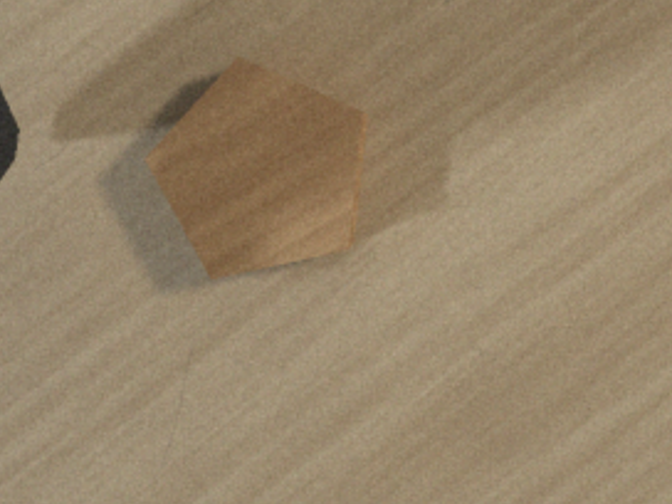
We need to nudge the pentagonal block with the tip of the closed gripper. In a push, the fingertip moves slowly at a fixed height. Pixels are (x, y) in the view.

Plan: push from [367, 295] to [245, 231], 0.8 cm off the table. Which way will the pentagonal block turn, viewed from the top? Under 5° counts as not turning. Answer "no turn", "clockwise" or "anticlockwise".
clockwise
